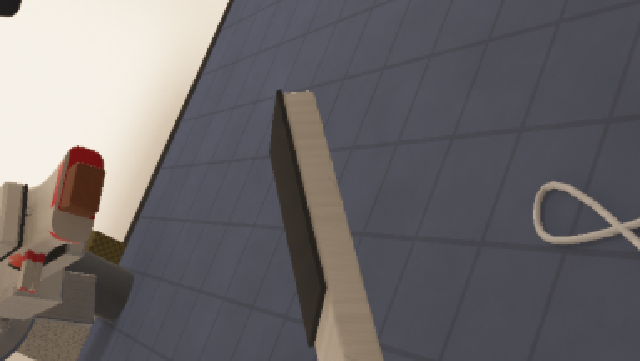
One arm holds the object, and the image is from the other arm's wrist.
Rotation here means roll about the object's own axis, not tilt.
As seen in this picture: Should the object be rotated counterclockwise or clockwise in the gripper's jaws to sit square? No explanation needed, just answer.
counterclockwise
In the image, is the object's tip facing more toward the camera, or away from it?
toward
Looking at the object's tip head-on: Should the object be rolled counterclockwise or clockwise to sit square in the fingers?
counterclockwise
